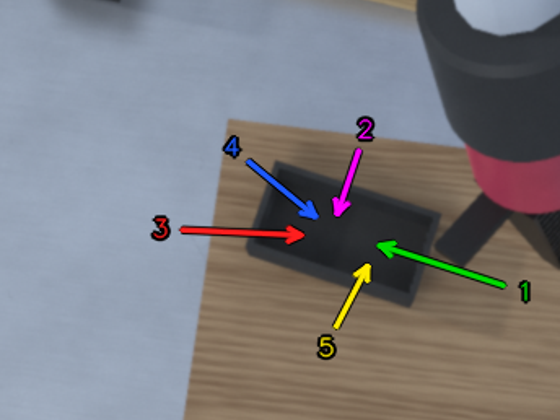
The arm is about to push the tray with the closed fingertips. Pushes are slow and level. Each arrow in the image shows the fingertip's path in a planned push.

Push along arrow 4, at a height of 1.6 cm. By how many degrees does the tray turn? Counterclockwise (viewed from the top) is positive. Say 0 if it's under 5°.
0
